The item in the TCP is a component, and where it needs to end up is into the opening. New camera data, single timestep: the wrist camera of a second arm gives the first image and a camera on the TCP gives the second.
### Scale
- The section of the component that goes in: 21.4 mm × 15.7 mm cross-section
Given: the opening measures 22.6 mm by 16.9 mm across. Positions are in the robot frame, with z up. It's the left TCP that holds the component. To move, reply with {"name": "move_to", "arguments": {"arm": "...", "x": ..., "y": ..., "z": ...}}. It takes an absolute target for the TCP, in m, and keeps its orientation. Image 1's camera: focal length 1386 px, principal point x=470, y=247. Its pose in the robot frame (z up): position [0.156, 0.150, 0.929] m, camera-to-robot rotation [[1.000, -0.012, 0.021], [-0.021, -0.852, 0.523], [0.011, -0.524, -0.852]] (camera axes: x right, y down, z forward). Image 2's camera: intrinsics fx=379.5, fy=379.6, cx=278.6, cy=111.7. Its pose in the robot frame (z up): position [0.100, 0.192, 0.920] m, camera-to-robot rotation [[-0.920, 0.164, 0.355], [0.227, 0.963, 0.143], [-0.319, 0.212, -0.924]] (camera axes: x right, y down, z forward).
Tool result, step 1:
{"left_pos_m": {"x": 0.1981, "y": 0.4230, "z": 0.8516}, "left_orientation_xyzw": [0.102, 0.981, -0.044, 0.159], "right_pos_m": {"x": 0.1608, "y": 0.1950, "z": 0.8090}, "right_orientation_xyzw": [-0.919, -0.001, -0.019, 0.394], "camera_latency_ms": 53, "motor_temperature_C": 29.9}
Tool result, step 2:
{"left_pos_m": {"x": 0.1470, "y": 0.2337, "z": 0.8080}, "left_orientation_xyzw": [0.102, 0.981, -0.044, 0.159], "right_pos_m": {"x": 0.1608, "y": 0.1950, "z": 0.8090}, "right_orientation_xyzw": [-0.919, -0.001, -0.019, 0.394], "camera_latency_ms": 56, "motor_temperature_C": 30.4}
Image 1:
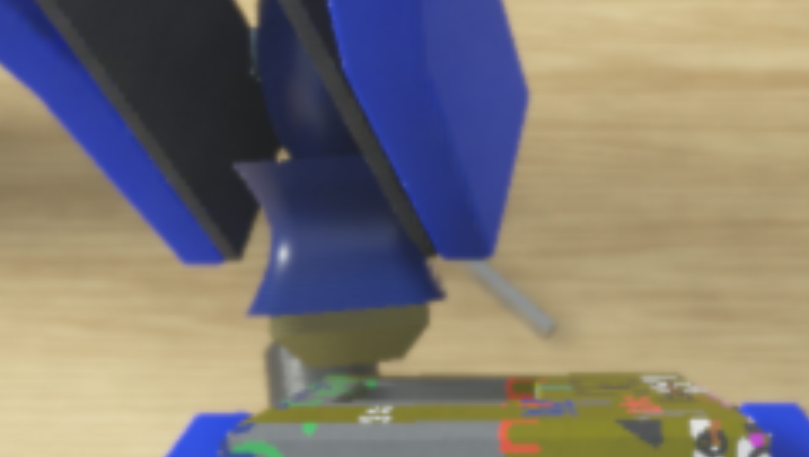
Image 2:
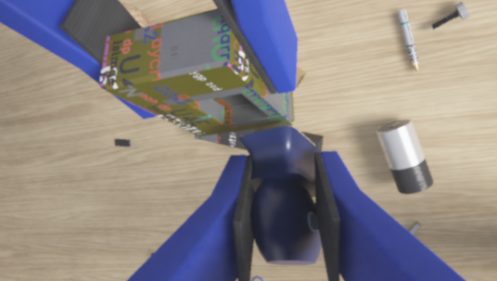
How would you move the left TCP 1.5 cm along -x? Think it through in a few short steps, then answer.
Now at {"x": 0.1470, "y": 0.2337, "z": 0.8080}
Move by {"x": -0.0150, "y": 0.0000, "z": 0.0000}
x: 0.1470 - 0.0150 = 0.1320
y: 0.2337 + 0.0000 = 0.2337
z: 0.8080 + 0.0000 = 0.8080
Answer: {"name": "move_to", "arguments": {"arm": "left", "x": 0.1320, "y": 0.2337, "z": 0.8080}}

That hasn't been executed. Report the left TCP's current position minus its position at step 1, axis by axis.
{"x": -0.0511, "y": -0.1893, "z": -0.0436}
